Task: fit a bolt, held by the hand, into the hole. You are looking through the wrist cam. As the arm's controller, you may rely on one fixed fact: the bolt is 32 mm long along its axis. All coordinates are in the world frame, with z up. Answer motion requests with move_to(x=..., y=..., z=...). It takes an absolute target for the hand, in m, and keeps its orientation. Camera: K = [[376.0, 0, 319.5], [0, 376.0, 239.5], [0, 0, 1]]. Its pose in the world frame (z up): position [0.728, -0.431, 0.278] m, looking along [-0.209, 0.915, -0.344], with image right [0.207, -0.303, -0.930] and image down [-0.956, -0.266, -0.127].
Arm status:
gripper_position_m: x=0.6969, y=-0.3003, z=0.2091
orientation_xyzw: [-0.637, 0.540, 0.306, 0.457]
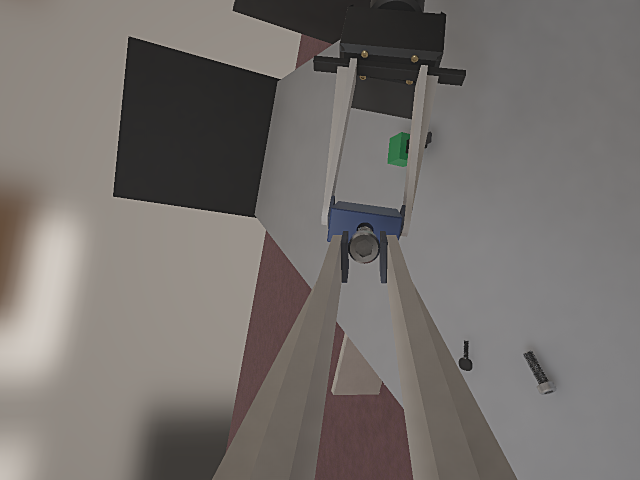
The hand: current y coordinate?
-0.3003
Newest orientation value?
[-0.637, 0.540, 0.306, 0.457]
